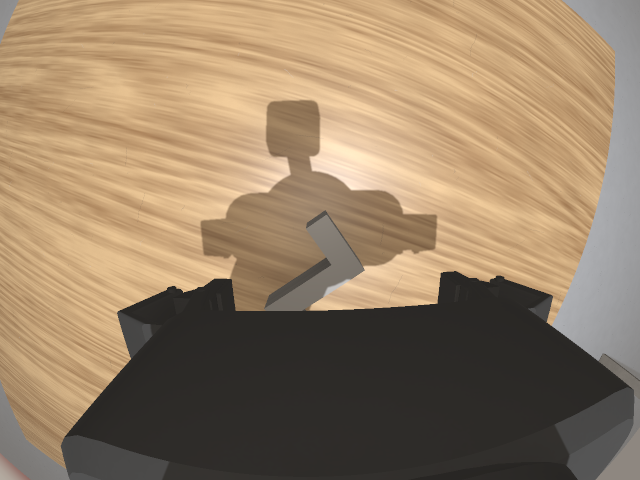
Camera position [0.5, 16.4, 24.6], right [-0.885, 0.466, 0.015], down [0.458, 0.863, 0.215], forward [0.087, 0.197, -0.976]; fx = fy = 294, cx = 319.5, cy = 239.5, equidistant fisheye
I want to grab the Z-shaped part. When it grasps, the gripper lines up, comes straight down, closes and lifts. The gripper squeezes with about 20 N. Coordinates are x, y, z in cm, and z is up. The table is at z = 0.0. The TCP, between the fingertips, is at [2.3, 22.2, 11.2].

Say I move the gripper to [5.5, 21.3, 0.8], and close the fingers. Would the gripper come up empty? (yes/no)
yes

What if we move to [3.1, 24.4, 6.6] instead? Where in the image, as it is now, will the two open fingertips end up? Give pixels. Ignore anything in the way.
[259, 304] and [413, 298]

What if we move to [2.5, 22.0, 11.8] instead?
[226, 304] and [438, 297]

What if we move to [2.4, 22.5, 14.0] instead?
[220, 332] and [461, 322]

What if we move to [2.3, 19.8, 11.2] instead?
[210, 260] and [423, 255]

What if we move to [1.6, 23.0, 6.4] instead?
[267, 276] and [423, 271]

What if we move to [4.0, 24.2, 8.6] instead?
[240, 320] and [409, 315]

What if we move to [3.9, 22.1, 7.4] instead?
[229, 285] and [394, 281]

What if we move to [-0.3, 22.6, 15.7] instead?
[267, 331] and [529, 309]
